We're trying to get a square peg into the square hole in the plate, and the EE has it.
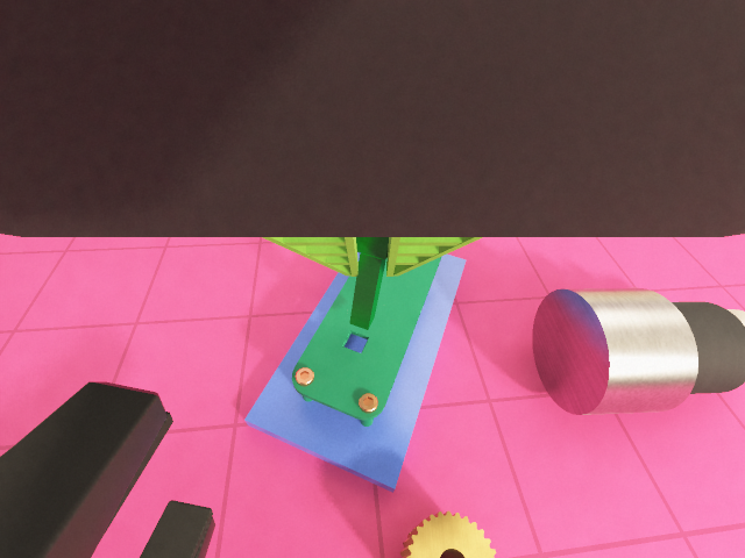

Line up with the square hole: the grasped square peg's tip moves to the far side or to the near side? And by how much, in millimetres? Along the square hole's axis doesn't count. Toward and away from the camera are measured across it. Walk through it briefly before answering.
Tip at (362, 320), square hole at (355, 341)
Gap along the axis ≈ 9.1 mm
Pushed straight in, it lands at (361, 333)
Its miss has a component of 8.0 px to the far side
Scale that way ≈ 2.21 px/mm
Offset = 8.0 / 2.21 = 3.6 mm
Final answer: 3.6 mm to the near side
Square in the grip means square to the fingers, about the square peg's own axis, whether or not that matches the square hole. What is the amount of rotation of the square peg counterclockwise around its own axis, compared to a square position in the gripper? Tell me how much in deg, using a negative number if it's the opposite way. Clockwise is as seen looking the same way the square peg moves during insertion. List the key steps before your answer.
Across its tip, its midline runs from (353, 317) to (371, 324)
Square in the fingers, that would run from (352, 319) to (371, 321)
So it's rolled about 19° clockwise
Final answer: -19
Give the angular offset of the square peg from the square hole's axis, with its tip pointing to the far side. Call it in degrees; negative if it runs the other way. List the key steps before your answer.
If it were straight, the square peg would be seen about 34° from end-on
It's seen about 47° from end-on
Its tail end leans 47 - 34 = 13° to the far side, so its tip points to the near side
Final answer: -13
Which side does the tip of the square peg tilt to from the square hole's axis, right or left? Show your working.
Tip at (362, 320)
30 mm back along its center line: (374, 253)
If it were straight, that would be at (364, 266)
The difference has a component of 9.3 px right
At about 3.14 px/mm, that's 9.3 / 3.14 = 3.0 mm
Its tail end leans asin(3.0 / 30) = 6° that way, so its tip points left
Final answer: Left
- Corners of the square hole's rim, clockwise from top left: (351, 330), (368, 337), (361, 353), (343, 346)
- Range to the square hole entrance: 13.9 cm
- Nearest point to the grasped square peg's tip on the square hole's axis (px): (356, 328)
